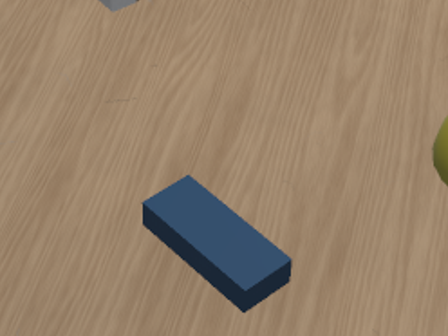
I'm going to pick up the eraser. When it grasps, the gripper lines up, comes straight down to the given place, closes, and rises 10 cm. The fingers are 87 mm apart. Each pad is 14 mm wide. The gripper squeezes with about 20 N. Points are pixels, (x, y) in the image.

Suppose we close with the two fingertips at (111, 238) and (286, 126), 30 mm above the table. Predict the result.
The fingers miss it, and close on air.
